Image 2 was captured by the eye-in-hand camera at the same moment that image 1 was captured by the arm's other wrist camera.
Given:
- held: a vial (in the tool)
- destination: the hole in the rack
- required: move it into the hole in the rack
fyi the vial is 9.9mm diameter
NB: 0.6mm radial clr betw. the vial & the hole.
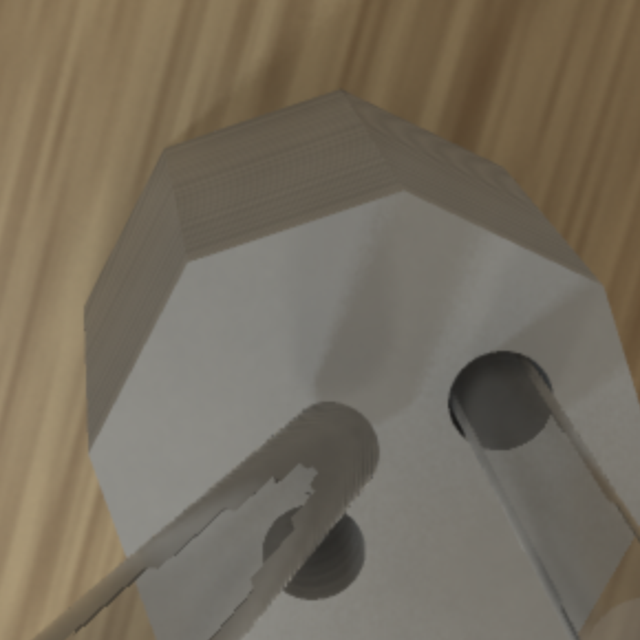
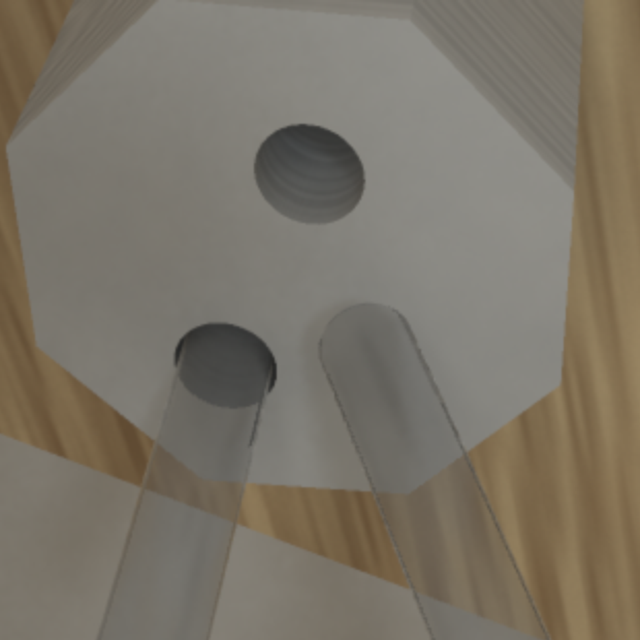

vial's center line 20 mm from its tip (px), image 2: [415, 461]

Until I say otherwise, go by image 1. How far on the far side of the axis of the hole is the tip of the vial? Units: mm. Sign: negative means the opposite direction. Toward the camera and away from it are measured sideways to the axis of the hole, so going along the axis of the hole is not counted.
-14.1

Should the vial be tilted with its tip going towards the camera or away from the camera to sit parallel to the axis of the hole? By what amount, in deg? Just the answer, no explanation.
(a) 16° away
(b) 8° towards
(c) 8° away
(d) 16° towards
d

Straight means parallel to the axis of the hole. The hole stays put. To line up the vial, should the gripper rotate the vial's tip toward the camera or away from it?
Rotate the tip 16° toward the camera.
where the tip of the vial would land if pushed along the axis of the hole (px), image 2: [371, 297]
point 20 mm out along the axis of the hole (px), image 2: [283, 283]

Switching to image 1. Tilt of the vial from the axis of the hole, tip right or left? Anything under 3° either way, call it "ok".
right

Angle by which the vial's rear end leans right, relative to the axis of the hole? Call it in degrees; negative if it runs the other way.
-13
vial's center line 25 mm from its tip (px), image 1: [286, 495]
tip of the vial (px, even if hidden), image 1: [332, 448]
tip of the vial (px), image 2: [363, 339]
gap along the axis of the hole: 8.0 mm
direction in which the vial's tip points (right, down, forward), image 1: [0.29, -0.02, 0.96]
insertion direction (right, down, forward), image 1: [0.00, -0.22, 0.98]
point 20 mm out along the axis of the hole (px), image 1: [337, 638]
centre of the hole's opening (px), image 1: [313, 552]

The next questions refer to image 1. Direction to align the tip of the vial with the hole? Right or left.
left

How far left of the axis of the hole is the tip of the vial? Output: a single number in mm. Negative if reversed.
-5.0
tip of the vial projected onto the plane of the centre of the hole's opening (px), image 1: [322, 420]
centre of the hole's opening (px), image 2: [309, 175]
